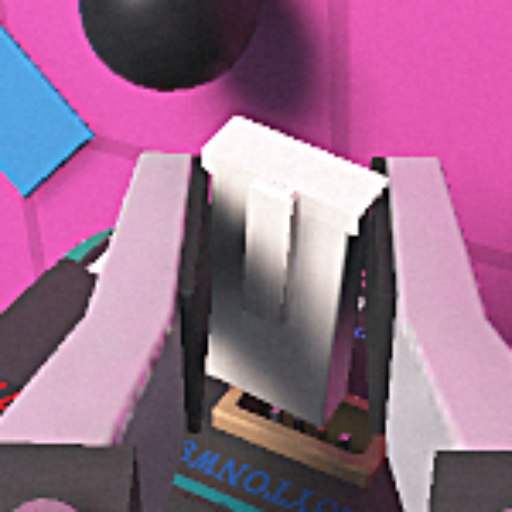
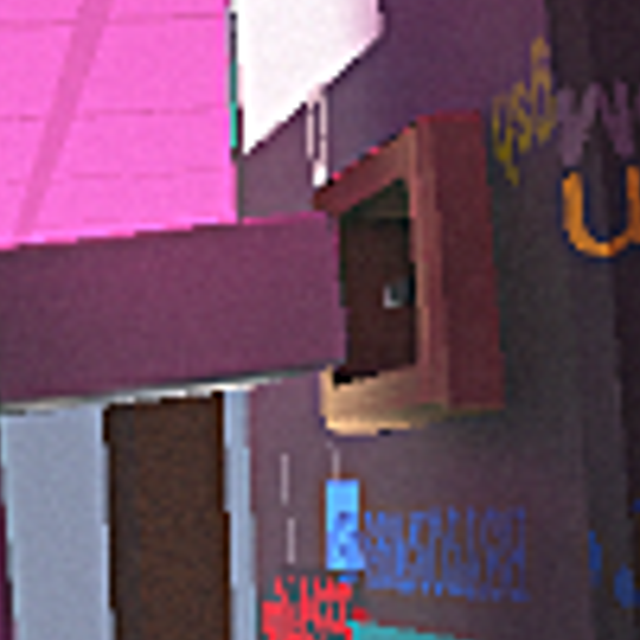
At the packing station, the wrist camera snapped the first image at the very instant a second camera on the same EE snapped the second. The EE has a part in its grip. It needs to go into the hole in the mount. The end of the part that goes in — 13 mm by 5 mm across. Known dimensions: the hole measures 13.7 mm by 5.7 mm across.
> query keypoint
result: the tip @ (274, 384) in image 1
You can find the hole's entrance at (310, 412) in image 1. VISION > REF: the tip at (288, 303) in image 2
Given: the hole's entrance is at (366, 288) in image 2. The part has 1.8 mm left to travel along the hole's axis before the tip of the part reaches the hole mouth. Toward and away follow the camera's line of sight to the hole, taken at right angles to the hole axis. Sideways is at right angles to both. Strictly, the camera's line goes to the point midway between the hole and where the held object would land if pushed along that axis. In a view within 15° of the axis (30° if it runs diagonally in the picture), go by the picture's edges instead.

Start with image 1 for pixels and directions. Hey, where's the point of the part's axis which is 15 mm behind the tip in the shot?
(284, 273)

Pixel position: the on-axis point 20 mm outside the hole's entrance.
(316, 245)

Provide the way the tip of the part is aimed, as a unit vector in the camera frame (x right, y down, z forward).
[-0.06, 0.72, 0.69]

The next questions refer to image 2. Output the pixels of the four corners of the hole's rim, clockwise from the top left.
(319, 225), (407, 172), (421, 363), (329, 388)

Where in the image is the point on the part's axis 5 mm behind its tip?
(144, 321)

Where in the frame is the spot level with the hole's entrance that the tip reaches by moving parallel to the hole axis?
(341, 299)

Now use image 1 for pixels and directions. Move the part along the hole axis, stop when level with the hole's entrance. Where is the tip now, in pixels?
(274, 397)

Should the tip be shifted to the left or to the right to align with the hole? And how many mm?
3.5 mm right

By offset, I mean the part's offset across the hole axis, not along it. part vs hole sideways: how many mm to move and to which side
3.5 mm, right

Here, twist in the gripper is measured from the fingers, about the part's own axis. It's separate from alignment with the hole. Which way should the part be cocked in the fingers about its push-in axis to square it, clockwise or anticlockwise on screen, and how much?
anticlockwise, 29°

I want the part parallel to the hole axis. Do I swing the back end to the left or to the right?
left

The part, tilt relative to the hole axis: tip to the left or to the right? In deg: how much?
3° left

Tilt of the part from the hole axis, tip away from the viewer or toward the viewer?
away

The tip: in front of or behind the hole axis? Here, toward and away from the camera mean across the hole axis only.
behind

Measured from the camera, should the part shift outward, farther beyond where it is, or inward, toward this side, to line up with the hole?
Inward
